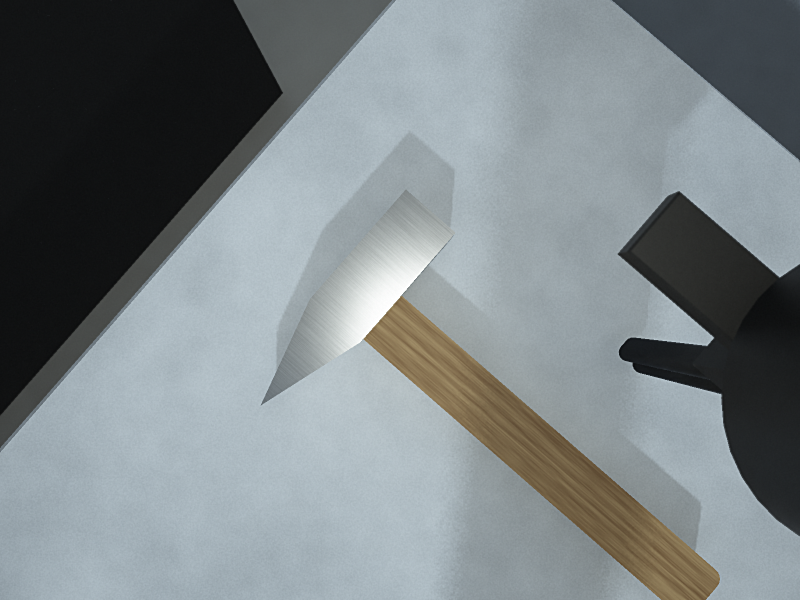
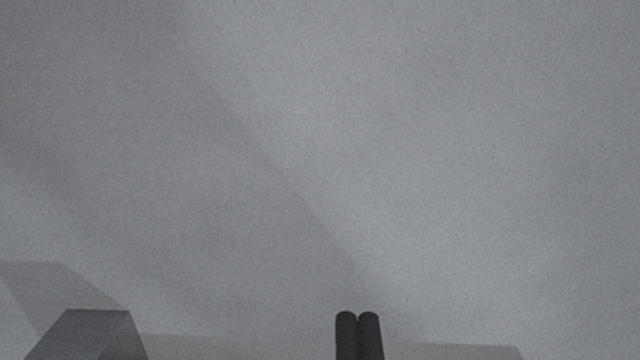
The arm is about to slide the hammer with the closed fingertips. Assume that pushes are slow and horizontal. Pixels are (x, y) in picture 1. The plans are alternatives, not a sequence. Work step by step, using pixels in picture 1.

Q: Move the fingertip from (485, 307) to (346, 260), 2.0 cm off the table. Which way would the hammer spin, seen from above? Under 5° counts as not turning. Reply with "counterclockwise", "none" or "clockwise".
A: Center of mass: (382, 306)
Looking along the push, its line passes 1.2 cm right of the center of mass.
Pushing on the right turns it counterclockwise.
Answer: counterclockwise

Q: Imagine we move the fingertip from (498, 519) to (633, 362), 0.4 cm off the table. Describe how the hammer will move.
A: Center of mass: (382, 306)
Looking along the push, its line passes 9.3 cm right of the center of mass.
Pushing on the right turns it counterclockwise.
Answer: It slides, and turns counterclockwise by about 35° (seen from above).

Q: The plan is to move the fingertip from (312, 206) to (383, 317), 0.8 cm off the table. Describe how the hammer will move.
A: Center of mass: (382, 306)
Looking along the push, its line passes 0.2 cm right of the center of mass.
That leaves almost no lever to turn it.
Answer: It slides along with almost no turn.

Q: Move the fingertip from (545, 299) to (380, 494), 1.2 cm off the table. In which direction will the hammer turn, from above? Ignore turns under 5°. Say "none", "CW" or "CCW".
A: Center of mass: (382, 306)
Looking along the push, its line passes 4.8 cm left of the center of mass.
Pushing on the left turns it clockwise.
Answer: CW

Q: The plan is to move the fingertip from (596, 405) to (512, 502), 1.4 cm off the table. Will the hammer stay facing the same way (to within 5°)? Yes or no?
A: Center of mass: (382, 306)
Looking along the push, its line passes 8.9 cm left of the center of mass.
Pushing on the left turns it clockwise.
Answer: No

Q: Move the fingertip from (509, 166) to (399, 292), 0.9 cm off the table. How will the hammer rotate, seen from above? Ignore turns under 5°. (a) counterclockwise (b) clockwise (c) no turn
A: Center of mass: (382, 306)
Looking along the push, its line passes 0.1 cm left of the center of mass.
That leaves almost no lever to turn it.
Answer: c
